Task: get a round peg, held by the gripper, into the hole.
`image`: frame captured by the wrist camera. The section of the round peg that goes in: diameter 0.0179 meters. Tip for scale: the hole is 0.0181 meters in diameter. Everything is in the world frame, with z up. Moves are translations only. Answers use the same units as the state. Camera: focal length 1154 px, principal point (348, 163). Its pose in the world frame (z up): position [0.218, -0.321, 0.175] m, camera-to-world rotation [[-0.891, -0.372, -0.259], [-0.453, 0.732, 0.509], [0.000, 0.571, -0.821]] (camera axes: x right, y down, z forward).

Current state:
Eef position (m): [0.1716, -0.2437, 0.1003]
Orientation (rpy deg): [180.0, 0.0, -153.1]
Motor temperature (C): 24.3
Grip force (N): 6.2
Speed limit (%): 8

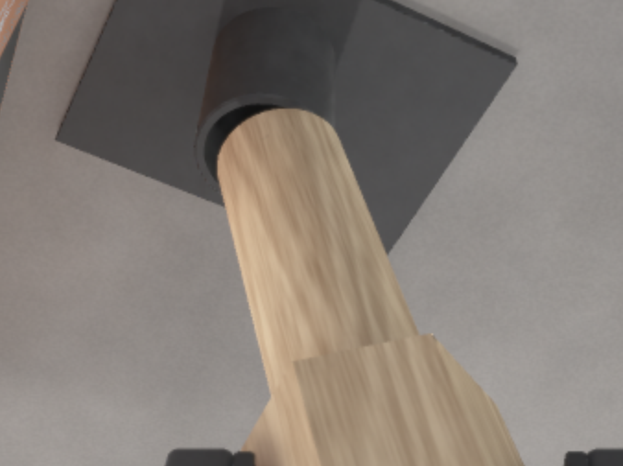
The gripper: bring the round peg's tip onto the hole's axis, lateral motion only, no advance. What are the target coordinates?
[0.1719, -0.2373, 0.1003]
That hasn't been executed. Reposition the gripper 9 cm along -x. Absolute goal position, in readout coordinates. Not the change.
[0.0816, -0.2437, 0.1003]
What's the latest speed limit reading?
8%
